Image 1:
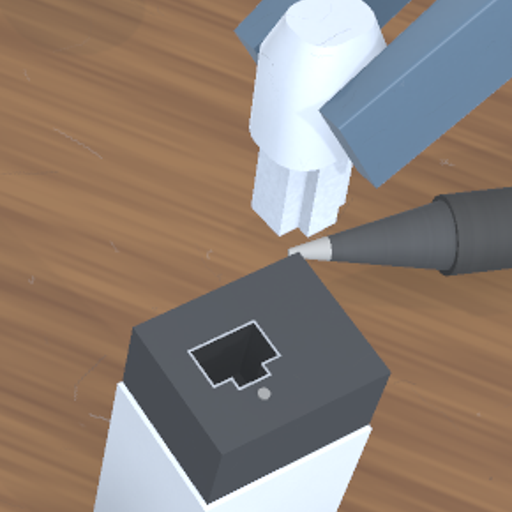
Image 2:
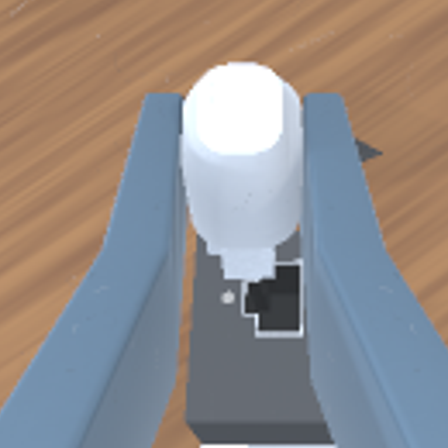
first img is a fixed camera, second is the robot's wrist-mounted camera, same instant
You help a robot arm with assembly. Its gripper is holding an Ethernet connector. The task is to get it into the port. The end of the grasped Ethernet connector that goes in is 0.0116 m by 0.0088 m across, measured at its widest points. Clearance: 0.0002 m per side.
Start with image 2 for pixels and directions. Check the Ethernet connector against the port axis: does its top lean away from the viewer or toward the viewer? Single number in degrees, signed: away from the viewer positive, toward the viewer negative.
-1.9

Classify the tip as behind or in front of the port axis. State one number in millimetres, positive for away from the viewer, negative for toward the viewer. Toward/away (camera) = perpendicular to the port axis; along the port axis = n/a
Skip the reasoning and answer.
-4.2

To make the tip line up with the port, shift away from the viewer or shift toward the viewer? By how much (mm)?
Away, 4.2 mm

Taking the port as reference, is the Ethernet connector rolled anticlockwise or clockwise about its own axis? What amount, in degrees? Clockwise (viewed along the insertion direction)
Anticlockwise, 2.4 deg

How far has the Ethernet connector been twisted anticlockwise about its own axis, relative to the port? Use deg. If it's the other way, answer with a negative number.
+2.4

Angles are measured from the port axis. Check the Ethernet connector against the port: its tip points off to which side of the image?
Left

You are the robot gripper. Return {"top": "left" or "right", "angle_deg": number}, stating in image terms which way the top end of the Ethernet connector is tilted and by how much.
{"top": "right", "angle_deg": 6.0}
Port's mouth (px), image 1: (234, 353)
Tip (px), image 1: (297, 206)
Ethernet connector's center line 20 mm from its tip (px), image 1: (315, 104)
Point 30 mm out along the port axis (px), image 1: (266, 241)
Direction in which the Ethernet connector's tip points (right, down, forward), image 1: [-0.02, 0.59, 0.81]
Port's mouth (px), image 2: (279, 297)
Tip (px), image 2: (249, 238)
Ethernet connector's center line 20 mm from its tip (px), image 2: (244, 171)
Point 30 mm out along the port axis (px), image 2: (255, 224)
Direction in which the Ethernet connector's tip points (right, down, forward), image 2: [0.03, 0.46, 0.89]
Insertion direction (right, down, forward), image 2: [0.14, 0.46, 0.88]
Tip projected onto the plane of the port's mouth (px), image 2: (279, 323)
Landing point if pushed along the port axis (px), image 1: (257, 342)
